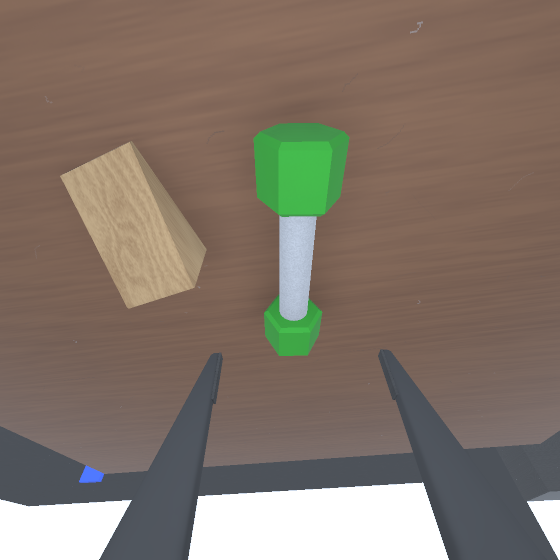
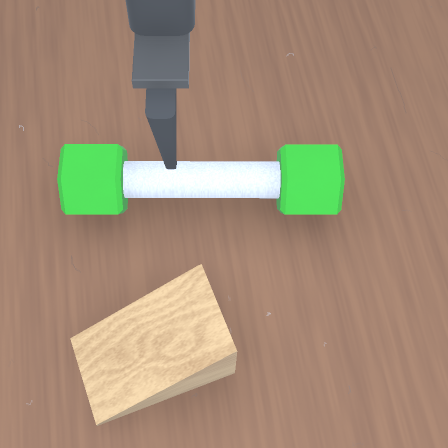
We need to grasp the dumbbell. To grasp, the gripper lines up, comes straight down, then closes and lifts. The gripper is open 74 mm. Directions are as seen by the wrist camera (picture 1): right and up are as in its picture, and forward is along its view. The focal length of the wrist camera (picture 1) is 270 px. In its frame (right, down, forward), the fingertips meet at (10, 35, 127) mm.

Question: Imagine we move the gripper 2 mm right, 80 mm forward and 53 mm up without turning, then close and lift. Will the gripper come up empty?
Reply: No

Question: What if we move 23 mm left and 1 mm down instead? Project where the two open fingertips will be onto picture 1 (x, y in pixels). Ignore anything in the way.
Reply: (174, 358) and (331, 355)

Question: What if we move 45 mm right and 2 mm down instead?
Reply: (317, 359) and (473, 356)

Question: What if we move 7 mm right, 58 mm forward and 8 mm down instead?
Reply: (250, 343) and (357, 341)

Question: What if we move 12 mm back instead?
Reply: (215, 363) and (389, 359)

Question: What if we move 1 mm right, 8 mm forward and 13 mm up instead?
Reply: (227, 325) and (374, 322)

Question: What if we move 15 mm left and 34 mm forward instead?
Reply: (208, 339) and (332, 337)

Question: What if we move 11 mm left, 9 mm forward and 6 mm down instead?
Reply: (203, 362) and (350, 359)

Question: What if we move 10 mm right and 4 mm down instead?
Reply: (243, 364) and (399, 361)
